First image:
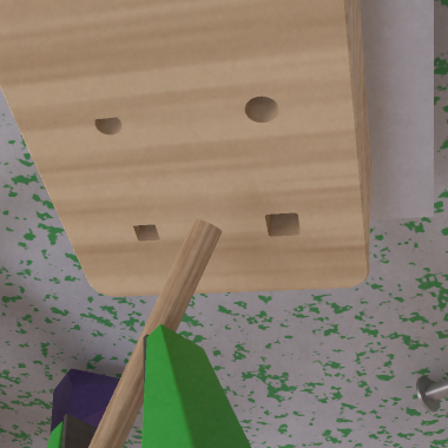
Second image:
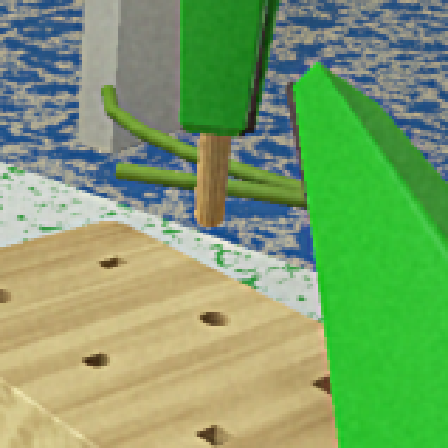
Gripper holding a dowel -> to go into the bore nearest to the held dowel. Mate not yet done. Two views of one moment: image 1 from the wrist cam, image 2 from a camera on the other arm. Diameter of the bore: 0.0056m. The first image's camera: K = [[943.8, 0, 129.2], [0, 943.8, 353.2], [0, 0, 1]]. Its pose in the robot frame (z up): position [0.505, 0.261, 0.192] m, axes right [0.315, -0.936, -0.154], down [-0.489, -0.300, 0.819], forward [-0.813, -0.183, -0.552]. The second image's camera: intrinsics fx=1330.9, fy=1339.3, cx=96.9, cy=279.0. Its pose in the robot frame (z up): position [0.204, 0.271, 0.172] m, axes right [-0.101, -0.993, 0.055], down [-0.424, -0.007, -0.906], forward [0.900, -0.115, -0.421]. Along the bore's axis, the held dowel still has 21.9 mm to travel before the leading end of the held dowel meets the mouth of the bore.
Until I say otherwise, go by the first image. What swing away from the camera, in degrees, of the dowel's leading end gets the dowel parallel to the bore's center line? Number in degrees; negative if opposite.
30

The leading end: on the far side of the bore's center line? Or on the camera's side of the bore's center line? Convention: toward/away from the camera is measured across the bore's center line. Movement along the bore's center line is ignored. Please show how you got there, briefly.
The first image: leading end at (208, 225), bore at (261, 109)
The second image: leading end at (209, 214), bore at (215, 319)
Let g be the gap along the axis, d the offset away from the first image's camera, and s the offset to the right in the first image
s ≈ -6.1 mm
In the first image it looks 18.0 mm out along the axis: 0.66 g + 0.75 d + 0.02 s = 18.0
In the second image it looks 16.4 mm out along the axis: 0.9 g - 0.38 d + 0.23 s = 16.4
Solving: g = 21.9 mm, d = 4.9 mm
=> Far side

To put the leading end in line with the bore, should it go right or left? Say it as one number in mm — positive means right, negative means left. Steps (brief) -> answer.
Leading end at (208, 225), bore at (261, 109)
Gap along the axis ≈ 21.9 mm
Pushed straight in, it lands at (222, 128)
Its miss has a component of 36.7 px left
Scale that way ≈ 6.06 px/mm
Offset = 36.7 / 6.06 = 6.1 mm
=> 6.1

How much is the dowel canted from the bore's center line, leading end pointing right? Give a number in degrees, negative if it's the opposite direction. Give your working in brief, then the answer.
Leading end at (208, 225)
30 mm back along its center line: (126, 401)
If it were straight, that would be at (184, 387)
The difference has a component of 60.8 px left
At about 6.85 px/mm, that's 60.8 / 6.85 = 8.9 mm
Its tail end leans asin(8.9 / 30) = 17° that way, so its leading end points right
=> 17
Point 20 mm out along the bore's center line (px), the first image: (251, 199)
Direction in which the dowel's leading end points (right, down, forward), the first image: [0.42, -0.91, 0.04]
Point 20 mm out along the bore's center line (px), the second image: (226, 210)
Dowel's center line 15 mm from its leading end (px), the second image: (214, 158)
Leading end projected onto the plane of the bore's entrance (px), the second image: (197, 337)
